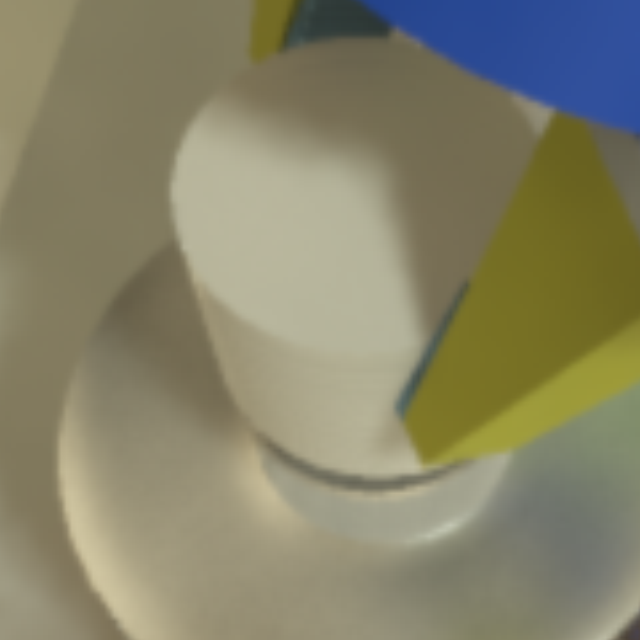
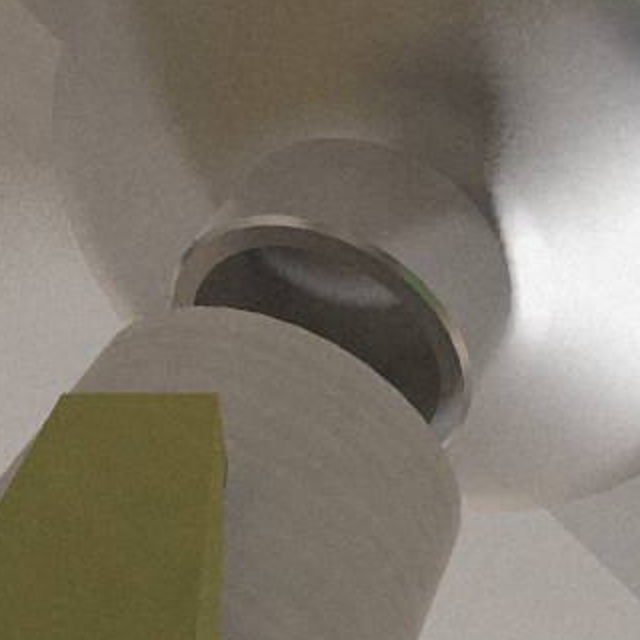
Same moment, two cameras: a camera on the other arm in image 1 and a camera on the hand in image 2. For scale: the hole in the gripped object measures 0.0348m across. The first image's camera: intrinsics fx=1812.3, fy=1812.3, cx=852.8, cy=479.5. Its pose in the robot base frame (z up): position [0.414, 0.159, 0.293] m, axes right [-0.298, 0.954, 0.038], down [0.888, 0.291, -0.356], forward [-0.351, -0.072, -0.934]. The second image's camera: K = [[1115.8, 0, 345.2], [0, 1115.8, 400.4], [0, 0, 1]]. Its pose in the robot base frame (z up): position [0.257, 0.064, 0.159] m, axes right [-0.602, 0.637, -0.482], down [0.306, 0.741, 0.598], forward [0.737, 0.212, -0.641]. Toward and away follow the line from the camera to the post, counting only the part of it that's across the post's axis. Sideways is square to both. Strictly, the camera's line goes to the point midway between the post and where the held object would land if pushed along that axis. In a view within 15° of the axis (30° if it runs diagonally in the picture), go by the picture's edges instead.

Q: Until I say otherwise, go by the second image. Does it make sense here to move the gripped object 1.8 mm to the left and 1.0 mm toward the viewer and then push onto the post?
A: Yes. It's already straight, so go ahead.
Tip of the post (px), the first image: (378, 374)
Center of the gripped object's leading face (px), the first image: (385, 331)
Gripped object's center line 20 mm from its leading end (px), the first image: (373, 244)
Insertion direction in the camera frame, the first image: [-0.17, 0.38, 0.91]
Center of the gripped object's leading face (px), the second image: (270, 465)
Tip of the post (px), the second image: (313, 358)
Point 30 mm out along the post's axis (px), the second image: (176, 584)
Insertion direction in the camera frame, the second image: [0.36, -0.65, 0.66]
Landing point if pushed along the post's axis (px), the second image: (324, 372)
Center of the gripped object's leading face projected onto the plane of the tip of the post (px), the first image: (392, 381)

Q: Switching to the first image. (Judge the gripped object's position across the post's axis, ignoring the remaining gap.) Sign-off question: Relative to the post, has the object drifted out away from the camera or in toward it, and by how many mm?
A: In toward the camera, 1.3 mm
